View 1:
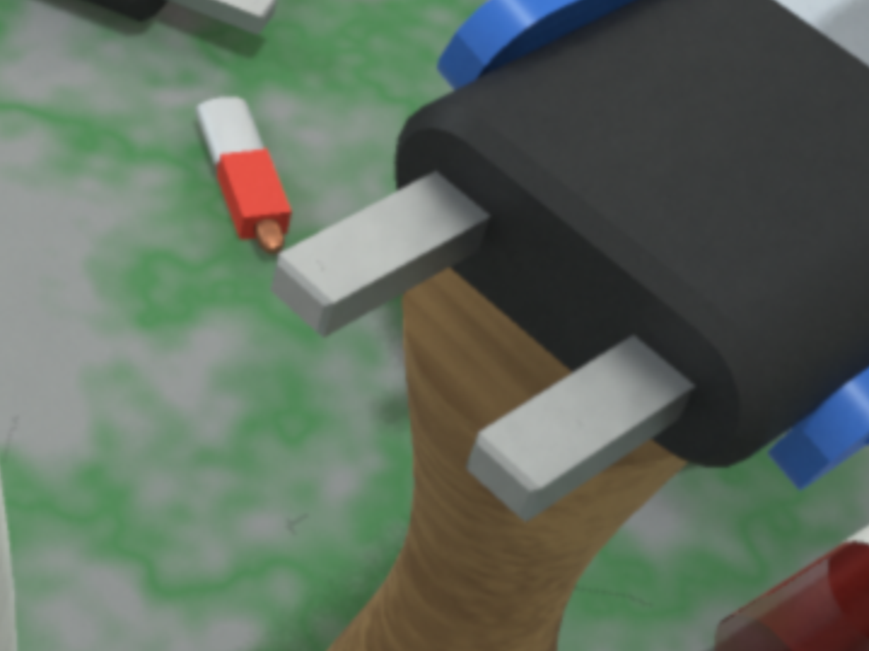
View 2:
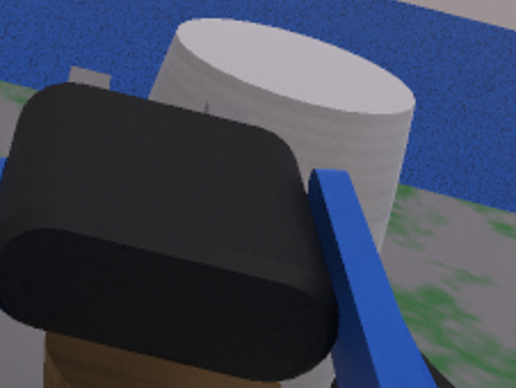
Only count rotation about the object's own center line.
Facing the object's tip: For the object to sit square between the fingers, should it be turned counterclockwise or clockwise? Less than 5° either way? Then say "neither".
Clockwise
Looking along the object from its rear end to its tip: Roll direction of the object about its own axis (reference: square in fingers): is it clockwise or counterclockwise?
Clockwise
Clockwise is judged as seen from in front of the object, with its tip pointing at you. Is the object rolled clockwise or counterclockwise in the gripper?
Counterclockwise
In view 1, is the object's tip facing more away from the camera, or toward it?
Toward
